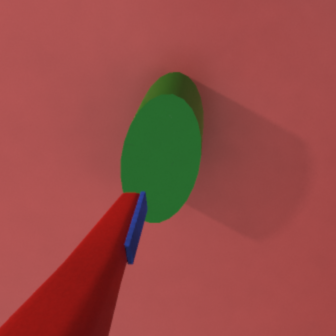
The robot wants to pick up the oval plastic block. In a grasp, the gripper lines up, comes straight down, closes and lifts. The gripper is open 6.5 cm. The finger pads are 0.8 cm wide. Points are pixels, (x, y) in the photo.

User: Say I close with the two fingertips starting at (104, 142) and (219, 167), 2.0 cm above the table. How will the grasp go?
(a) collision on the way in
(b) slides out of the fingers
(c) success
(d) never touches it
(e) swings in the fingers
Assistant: c
